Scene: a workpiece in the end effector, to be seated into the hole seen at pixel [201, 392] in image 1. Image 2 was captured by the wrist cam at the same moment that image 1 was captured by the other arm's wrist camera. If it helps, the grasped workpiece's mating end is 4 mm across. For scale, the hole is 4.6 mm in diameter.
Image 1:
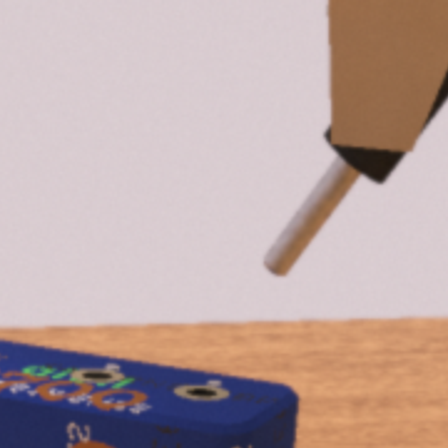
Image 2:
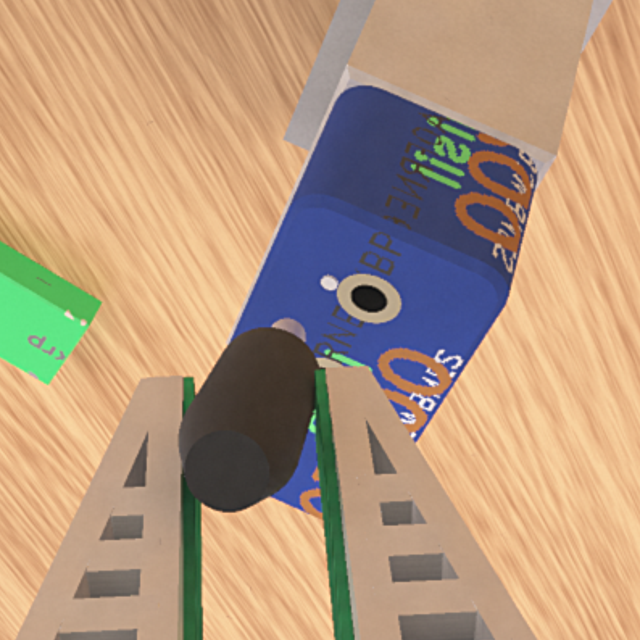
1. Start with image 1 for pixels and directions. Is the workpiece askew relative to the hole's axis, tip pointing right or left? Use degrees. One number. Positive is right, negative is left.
-32

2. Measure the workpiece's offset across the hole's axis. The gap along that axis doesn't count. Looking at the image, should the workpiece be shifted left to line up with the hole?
Yes

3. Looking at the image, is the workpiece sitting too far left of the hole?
No
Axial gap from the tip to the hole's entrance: 0.017 m

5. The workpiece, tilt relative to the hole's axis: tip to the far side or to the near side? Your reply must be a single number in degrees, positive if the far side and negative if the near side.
11
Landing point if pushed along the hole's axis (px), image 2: [327, 237]
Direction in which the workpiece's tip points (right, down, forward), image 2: [0.14, -0.16, 0.98]
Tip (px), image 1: [272, 269]
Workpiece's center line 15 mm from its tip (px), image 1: [339, 178]
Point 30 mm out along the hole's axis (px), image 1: [214, 164]
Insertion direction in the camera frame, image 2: [0.30, -0.64, 0.71]
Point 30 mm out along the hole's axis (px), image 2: [301, 491]
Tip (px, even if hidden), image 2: [287, 335]
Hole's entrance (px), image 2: [368, 298]
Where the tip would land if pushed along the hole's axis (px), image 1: [262, 388]
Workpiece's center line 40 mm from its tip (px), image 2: [236, 449]

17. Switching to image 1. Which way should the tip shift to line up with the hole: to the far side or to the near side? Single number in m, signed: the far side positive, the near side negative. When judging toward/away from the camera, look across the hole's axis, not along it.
-0.005
